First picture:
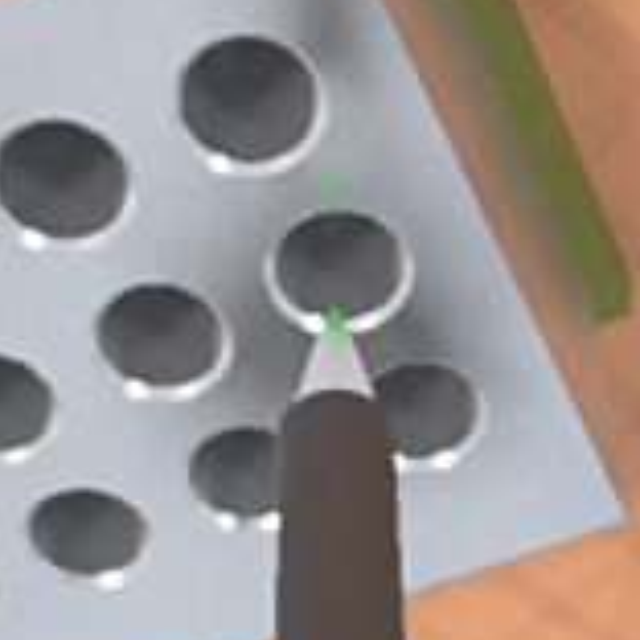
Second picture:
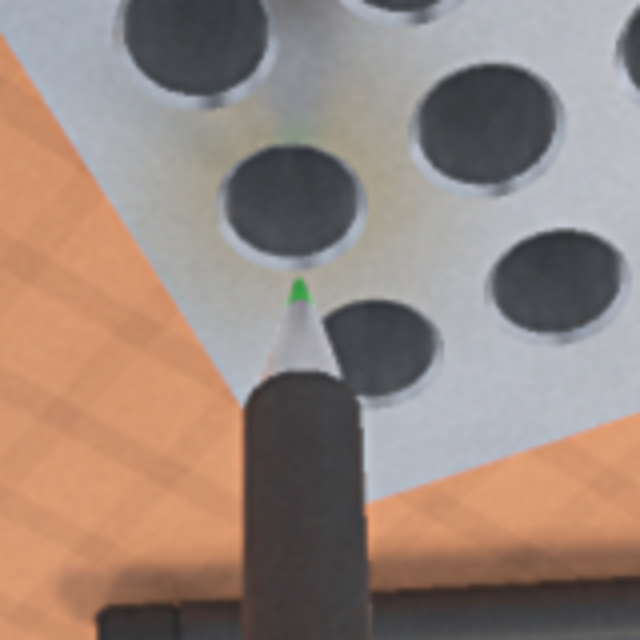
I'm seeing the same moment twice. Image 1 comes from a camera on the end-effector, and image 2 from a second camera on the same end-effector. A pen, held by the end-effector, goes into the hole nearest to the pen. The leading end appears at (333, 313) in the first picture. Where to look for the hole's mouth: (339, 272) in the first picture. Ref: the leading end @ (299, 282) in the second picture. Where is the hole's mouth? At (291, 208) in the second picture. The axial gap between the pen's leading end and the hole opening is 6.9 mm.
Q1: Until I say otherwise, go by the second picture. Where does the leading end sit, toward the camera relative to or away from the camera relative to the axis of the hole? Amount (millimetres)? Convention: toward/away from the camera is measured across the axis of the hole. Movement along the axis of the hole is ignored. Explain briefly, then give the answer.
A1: The second picture: leading end at (299, 282), hole at (291, 208)
The first picture: leading end at (333, 313), hole at (339, 272)
Let g be the gap along the axis, d the offset away from the second picture's camera, and s the offset to the right in the second picture
s ≈ 0.5 mm
In the second picture it looks 5.1 mm out along the axis: 0.61 g + 0.8 d = 5.1
In the first picture it looks 3.0 mm out along the axis: 0.58 g - 0.82 d - 0.01 s = 3.0
Solving: g = 6.8 mm, d = 1.2 mm
So: Away, 1.2 mm
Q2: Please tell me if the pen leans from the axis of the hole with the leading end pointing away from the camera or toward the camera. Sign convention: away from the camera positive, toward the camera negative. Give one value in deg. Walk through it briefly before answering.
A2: Leading end at (299, 282)
30 mm back along its center line: (305, 585)
If it were straight, that would be at (305, 585)
The difference has a component of 0.0 px away from the camera
At about 10.58 px/mm, that's 0.0 / 10.58 = 0.0 mm
Its rear end leans asin(0.0 / 30) = 0° that way
So: 0
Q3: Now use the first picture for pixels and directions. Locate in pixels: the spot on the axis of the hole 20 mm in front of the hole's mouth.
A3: (343, 440)
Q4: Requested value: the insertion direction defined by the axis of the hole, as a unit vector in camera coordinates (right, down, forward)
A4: [-0.02, -0.76, 0.65]
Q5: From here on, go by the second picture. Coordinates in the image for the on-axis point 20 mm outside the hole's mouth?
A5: (294, 392)
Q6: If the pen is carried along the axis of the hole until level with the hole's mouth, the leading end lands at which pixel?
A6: (298, 222)
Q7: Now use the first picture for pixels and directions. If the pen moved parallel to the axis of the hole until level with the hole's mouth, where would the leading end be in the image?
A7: (332, 259)
